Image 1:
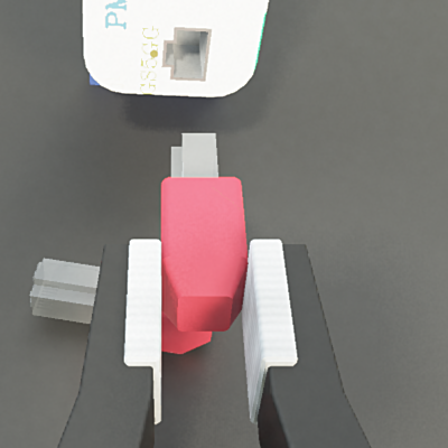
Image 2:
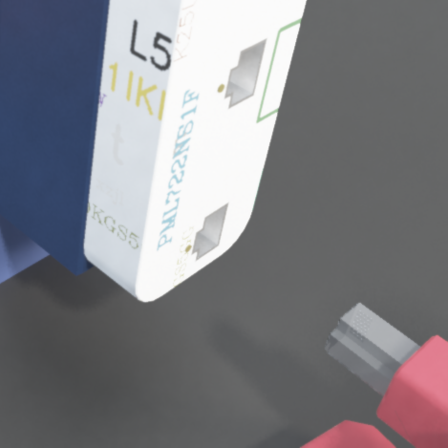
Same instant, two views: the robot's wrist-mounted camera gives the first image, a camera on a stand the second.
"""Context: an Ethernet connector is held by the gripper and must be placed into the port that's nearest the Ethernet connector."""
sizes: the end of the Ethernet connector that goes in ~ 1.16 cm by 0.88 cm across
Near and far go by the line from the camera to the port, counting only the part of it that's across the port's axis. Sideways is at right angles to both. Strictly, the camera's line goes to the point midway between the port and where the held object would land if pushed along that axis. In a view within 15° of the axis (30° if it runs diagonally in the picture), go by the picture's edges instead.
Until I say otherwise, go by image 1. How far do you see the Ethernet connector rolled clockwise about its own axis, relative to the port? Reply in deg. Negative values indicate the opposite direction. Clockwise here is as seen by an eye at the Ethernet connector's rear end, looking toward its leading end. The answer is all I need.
-4
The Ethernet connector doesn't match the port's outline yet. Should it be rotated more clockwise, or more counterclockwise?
It should be rotated more clockwise.
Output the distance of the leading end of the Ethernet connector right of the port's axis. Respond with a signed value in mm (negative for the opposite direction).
-0.4
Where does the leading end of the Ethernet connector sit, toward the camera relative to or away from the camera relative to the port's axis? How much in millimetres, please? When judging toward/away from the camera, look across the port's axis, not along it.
Away, 1.4 mm
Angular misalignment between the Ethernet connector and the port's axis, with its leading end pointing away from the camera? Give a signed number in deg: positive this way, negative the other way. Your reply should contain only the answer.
-2
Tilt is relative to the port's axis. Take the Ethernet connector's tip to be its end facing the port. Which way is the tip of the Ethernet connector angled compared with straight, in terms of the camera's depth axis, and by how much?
Toward the camera, 2°
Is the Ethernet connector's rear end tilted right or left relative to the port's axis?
Left
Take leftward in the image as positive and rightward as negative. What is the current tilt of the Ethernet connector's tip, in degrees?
-2°
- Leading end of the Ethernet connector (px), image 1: [197, 155]
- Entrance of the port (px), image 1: [190, 54]
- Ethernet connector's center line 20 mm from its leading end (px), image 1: [200, 225]
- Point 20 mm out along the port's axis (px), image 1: [195, 104]
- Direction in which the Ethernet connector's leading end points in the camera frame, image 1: [0.00, -0.79, 0.62]
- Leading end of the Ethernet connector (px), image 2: [342, 327]
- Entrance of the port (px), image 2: [211, 231]
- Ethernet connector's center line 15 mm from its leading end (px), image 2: [404, 374]
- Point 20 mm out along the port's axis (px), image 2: [282, 280]
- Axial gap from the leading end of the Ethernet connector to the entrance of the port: 35.8 mm
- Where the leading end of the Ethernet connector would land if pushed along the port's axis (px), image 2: [210, 236]
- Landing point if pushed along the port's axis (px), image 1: [189, 60]
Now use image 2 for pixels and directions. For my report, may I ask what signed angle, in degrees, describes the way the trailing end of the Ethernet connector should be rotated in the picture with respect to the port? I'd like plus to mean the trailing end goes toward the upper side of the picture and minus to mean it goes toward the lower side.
+3°
